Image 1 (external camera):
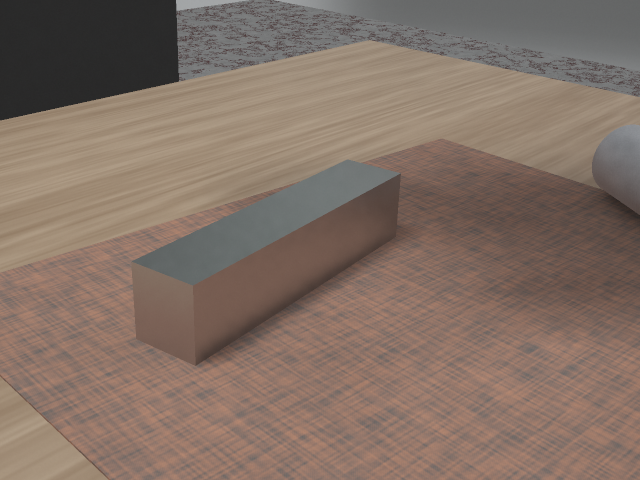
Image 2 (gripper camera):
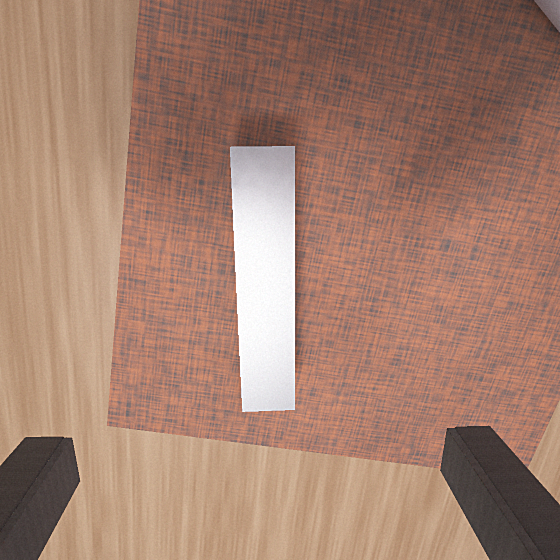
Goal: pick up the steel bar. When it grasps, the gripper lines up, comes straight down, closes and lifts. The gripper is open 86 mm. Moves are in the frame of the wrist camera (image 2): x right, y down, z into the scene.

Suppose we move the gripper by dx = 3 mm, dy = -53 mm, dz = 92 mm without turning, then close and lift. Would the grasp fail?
No
